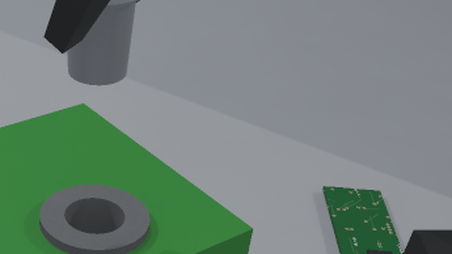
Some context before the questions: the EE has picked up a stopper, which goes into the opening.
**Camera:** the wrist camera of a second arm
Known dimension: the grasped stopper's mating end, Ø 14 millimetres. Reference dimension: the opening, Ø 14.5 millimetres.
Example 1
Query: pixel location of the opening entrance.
(94, 215)

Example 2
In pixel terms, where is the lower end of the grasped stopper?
(97, 71)

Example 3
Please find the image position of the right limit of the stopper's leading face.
(126, 72)

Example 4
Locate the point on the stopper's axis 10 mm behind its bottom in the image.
(99, 26)

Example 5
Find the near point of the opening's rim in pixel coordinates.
(93, 233)

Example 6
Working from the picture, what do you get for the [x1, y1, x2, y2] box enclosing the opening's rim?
[64, 198, 125, 233]

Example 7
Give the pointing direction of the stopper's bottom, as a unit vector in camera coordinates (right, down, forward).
[0.00, 0.78, 0.62]

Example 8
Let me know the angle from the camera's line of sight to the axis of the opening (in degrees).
53.7 degrees

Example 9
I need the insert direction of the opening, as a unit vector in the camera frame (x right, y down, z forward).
[-0.02, 0.81, 0.59]

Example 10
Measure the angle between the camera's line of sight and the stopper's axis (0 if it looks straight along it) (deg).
61.9 degrees

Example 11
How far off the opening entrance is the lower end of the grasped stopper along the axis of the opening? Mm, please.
37.2 mm

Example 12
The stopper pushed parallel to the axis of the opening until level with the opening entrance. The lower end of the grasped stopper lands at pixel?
(88, 212)

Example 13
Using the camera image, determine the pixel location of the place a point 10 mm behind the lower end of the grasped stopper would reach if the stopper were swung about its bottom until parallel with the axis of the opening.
(100, 26)

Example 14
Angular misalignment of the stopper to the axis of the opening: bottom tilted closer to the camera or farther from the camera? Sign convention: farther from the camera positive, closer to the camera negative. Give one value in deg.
2.0
